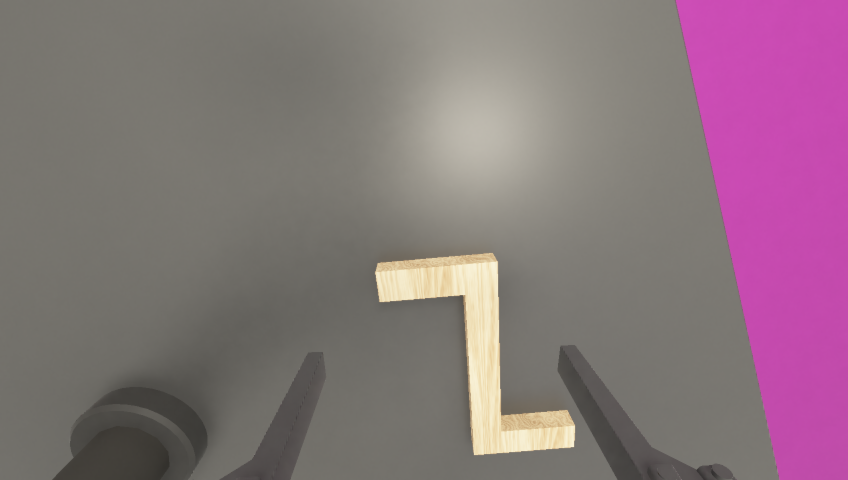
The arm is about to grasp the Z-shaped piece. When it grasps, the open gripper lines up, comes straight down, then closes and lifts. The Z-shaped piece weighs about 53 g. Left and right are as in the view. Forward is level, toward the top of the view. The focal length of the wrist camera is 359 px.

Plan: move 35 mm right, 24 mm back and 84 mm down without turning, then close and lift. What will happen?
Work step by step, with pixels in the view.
Open fingertips: (409, 313) and (559, 309)
Their height above the table: 7 mm
Way in: clear.
The fingers overlap it by 8 mm from their tips.
Width at the pads: 21 mm
Once gripped, the pads press on it head-on.
Weight: about 53 g
Center of mass: (482, 361), 40 mm horizontally from the middle of where it's gripped
The pads can hold that.
Answer: It's held firmly, and lifts cleanly.
